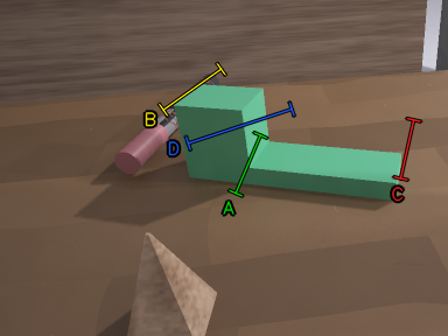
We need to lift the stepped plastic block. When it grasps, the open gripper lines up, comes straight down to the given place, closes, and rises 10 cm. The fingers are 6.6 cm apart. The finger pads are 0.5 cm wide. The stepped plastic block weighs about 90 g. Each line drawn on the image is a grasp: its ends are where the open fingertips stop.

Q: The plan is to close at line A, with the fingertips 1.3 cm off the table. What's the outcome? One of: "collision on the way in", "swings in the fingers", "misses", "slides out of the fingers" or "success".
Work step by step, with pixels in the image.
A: Open fingertips: (235, 193) and (260, 135)
Way in: clear.
The fingers overlap it by 3.6 cm from their tips.
Width at the pads: 3.2 cm
Once gripped, the pads press on it head-on.
Weight: about 90 g
Center of mass: (259, 144), 0.5 cm horizontally from the middle of where it's gripped
The pads can hold that.
Answer: success
